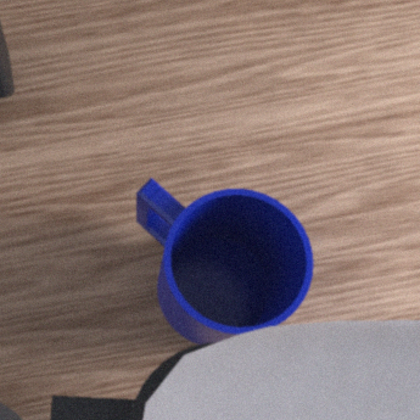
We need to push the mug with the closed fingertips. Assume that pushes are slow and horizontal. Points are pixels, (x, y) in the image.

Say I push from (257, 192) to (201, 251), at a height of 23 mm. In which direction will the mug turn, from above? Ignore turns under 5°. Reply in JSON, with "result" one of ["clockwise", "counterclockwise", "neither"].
{"result": "counterclockwise"}
